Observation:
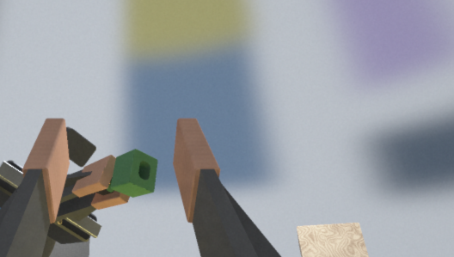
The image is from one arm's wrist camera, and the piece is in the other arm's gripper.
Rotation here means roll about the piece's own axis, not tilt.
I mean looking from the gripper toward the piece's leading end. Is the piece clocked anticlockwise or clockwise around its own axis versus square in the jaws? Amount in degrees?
Clockwise, 13.7 degrees
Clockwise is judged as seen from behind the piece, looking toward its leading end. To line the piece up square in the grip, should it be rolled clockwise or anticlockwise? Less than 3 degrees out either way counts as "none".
Anticlockwise
